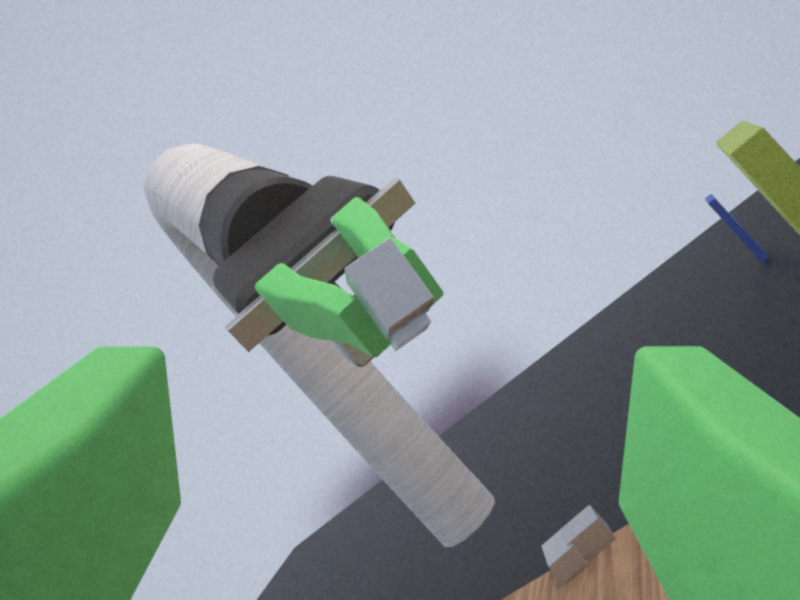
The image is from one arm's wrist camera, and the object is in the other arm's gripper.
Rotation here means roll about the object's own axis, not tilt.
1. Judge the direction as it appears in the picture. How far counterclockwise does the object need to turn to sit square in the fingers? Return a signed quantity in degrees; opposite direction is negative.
8
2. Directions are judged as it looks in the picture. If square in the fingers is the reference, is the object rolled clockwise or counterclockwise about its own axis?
Clockwise
